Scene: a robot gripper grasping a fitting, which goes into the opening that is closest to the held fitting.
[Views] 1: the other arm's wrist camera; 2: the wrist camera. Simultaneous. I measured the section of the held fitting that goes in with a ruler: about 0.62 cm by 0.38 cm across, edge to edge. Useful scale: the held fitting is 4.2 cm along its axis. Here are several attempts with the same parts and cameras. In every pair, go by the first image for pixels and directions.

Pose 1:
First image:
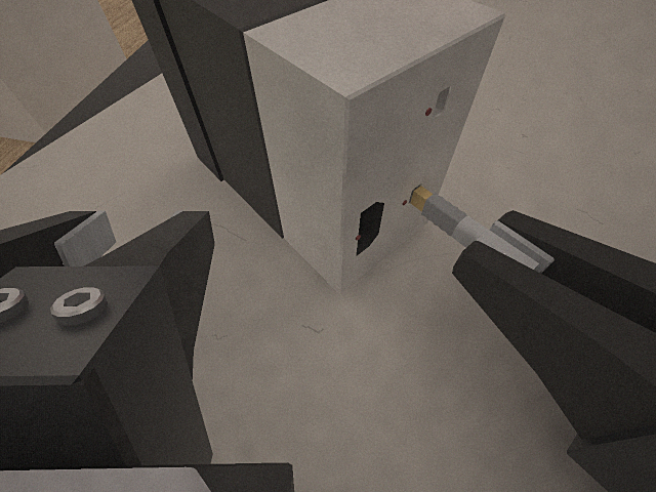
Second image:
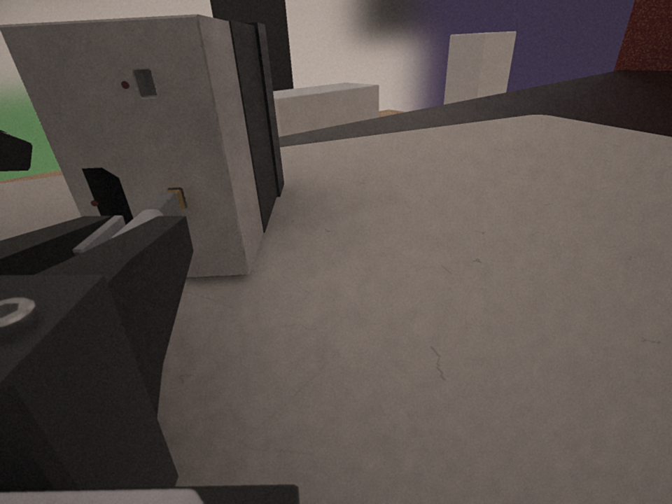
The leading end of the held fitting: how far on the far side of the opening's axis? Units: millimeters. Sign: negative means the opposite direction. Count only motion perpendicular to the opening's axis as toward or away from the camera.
-0.1
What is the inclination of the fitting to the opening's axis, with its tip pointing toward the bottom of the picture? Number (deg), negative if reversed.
0

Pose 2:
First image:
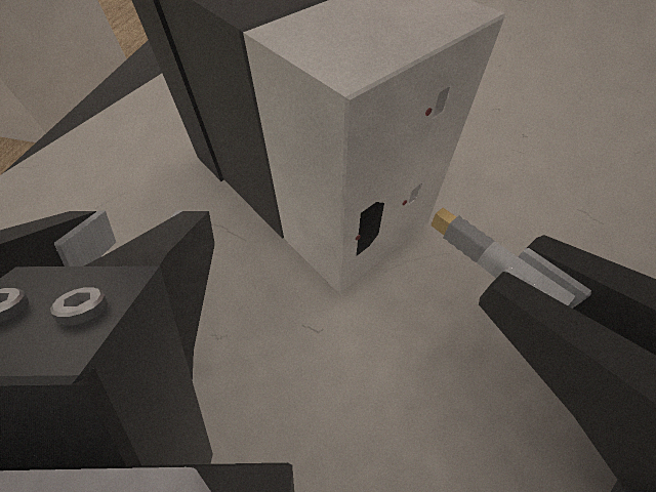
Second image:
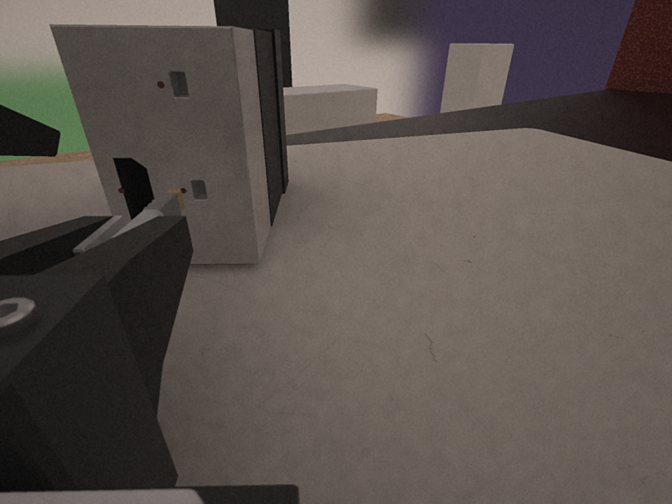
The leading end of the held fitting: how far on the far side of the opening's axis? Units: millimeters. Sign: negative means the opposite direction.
-3.2
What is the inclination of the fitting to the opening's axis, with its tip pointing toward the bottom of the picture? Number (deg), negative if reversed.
0

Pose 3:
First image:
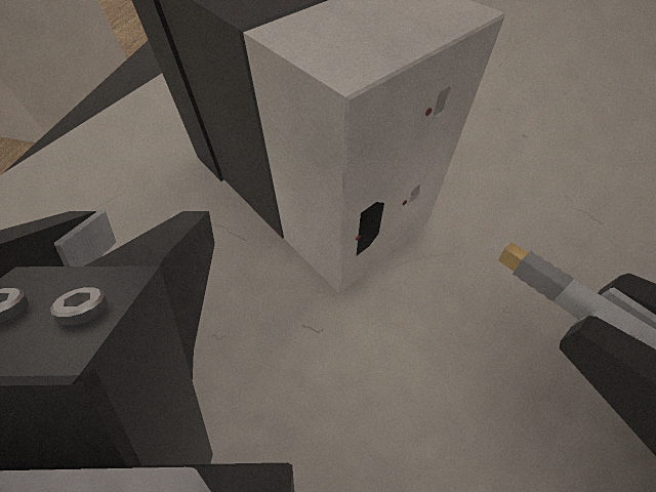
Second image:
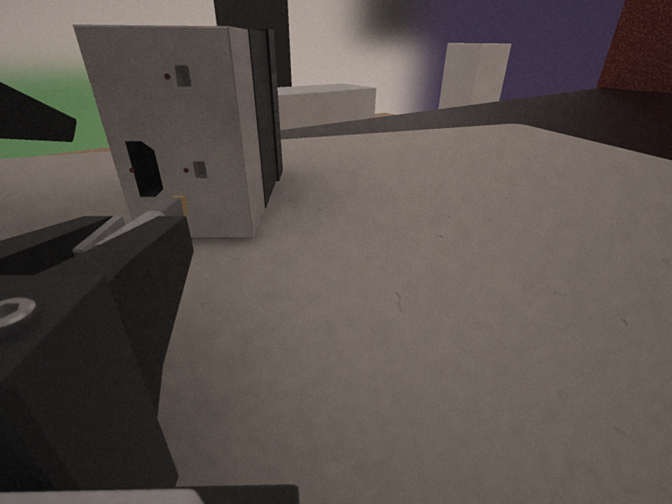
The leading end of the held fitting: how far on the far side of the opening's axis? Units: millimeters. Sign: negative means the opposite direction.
3.4
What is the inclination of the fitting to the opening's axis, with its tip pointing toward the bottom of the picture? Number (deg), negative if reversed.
2

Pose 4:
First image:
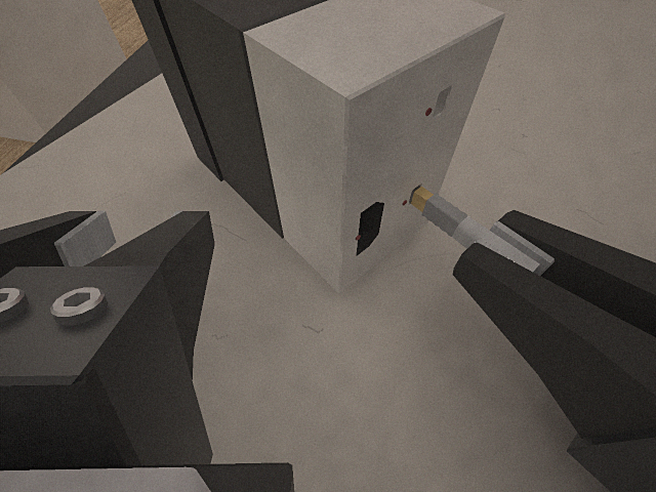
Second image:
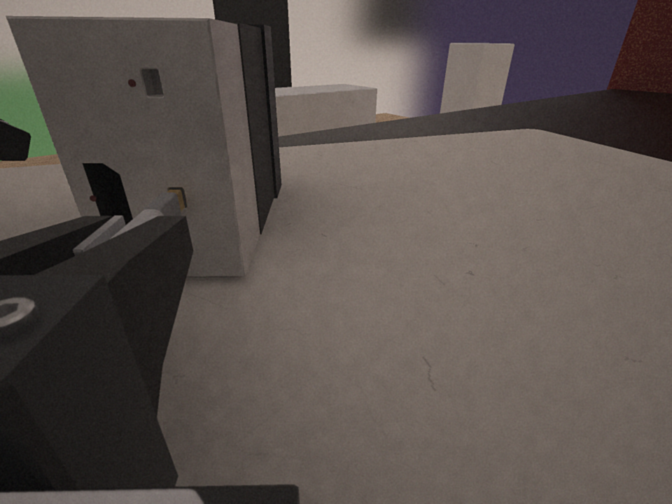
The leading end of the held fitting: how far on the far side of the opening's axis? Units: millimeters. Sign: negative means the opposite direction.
0.0
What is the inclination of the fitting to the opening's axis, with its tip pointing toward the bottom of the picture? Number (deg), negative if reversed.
0
